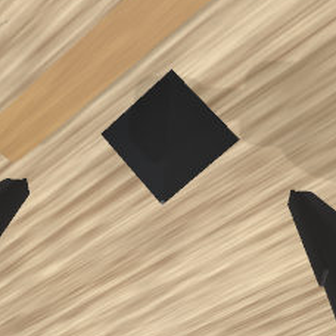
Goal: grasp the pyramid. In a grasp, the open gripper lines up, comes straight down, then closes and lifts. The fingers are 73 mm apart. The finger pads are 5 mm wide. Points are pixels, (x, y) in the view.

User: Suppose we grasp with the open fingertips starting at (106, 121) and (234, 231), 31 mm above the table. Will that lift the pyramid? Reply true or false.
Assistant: true
